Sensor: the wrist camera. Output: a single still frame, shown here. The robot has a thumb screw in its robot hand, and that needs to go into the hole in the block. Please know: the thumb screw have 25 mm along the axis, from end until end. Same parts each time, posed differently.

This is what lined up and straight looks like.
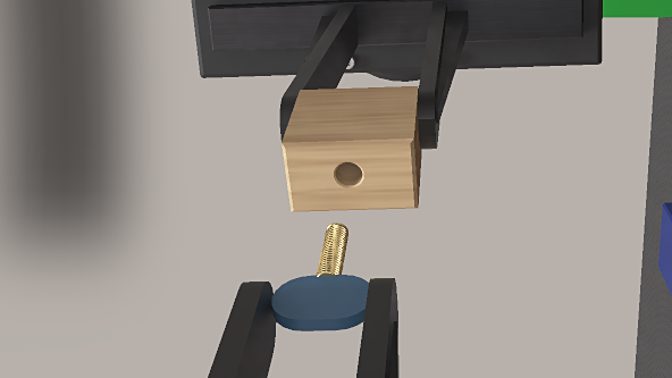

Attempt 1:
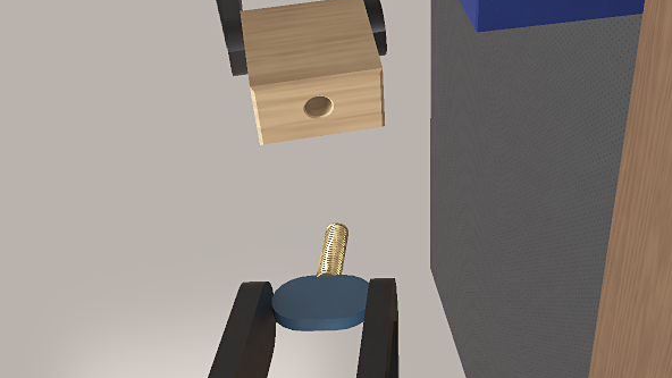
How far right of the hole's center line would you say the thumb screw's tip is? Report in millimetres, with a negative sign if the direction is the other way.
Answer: -1.0
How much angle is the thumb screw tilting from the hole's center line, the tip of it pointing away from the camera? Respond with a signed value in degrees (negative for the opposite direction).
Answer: +18.2
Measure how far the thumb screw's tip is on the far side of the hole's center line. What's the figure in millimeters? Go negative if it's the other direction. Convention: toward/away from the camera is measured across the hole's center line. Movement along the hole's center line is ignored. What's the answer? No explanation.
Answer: +2.6
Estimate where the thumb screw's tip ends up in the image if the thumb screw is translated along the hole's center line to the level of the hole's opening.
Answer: x=315, y=118
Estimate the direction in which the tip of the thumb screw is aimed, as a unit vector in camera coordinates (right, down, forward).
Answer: [0.02, -0.46, 0.89]
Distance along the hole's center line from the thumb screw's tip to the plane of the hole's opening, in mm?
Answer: 28.7 mm

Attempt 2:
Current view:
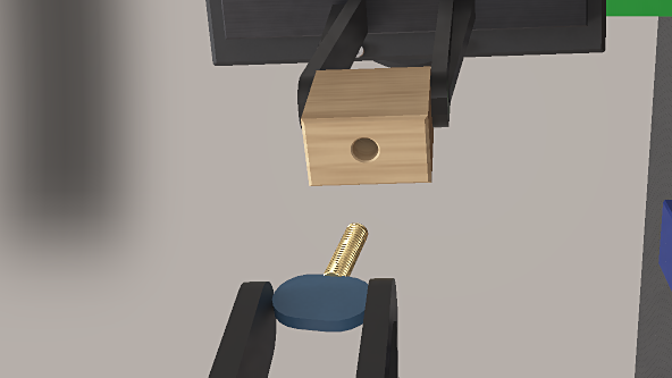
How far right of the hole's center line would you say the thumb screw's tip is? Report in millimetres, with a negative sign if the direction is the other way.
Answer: +1.1
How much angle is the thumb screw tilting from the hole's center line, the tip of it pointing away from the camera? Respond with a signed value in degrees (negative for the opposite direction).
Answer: -2.4
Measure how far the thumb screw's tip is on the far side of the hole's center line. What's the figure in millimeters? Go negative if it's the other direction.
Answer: +0.3
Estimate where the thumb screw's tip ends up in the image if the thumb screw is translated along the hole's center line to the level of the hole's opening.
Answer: x=370, y=152
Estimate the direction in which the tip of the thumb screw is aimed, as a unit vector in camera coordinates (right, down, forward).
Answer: [0.19, -0.46, 0.87]
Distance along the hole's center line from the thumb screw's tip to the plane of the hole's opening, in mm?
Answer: 28.1 mm

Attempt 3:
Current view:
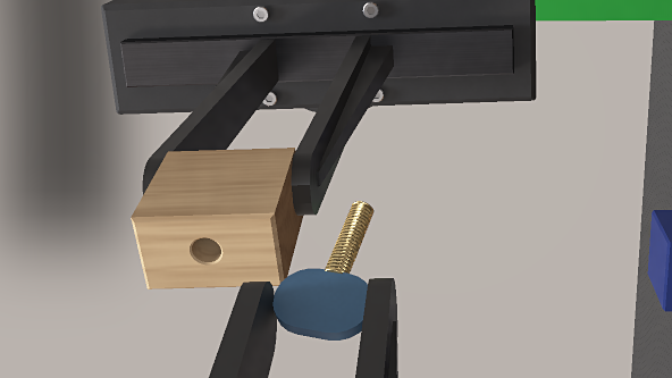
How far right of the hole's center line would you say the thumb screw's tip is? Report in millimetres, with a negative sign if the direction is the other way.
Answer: +23.4
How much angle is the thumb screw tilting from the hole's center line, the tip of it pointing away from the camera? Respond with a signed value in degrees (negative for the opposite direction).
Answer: -21.8
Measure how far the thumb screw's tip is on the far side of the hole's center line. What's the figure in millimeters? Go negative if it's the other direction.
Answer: -18.1
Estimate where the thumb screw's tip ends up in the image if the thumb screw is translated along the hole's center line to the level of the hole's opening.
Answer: x=364, y=202
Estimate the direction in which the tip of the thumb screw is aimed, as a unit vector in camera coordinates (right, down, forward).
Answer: [0.26, -0.69, 0.67]
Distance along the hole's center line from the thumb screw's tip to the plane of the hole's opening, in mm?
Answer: 1.7 mm
